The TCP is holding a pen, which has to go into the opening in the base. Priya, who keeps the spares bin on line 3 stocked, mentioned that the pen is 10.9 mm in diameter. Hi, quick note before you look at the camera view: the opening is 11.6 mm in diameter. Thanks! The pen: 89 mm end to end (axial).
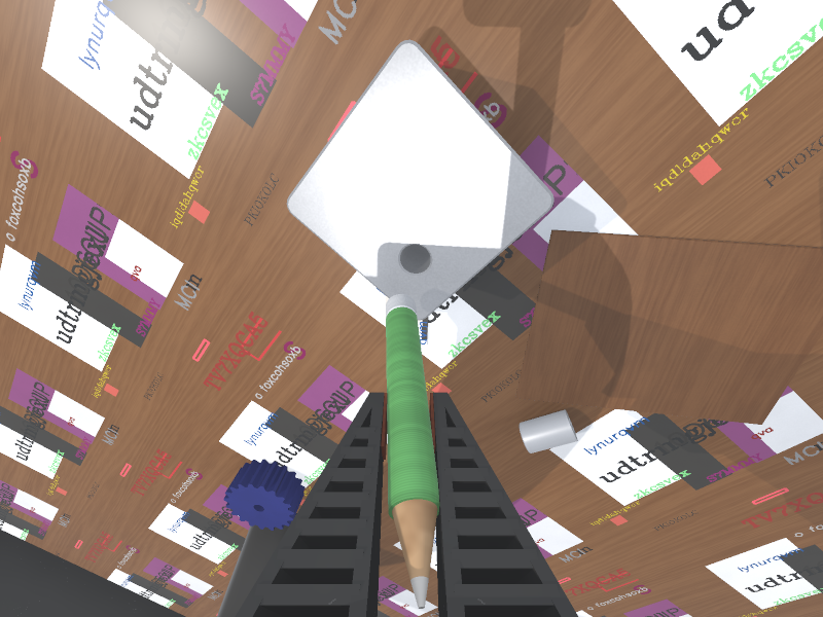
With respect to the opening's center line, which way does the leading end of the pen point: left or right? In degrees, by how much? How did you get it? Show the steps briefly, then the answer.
Leading end at [400, 305]
50 mm back along its center line: [408, 417]
If it were straight, that would be at [370, 398]
The difference has a component of 42.9 px right
At about 3.97 px/mm, that's 42.9 / 3.97 = 10.8 mm
Its rear end leans asin(10.8 / 50) = 12° that way, so its leading end points left
So: 12° left
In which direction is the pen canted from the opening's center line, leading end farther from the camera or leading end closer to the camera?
Closer
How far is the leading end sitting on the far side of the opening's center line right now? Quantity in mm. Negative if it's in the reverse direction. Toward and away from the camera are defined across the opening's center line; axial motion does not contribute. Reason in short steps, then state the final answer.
Leading end at [400, 305], opening at [415, 259]
Gap along the axis ≈ 11.7 mm
Pushed straight in, it lands at [405, 291]
Its miss has a component of 33.0 px farther from the camera
Scale that way ≈ 2.39 px/mm
Offset = 33.0 / 2.39 = 13.8 mm
So: 13.8
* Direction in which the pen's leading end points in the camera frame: [-0.06, -0.58, 0.81]
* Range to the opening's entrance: 14.0 cm
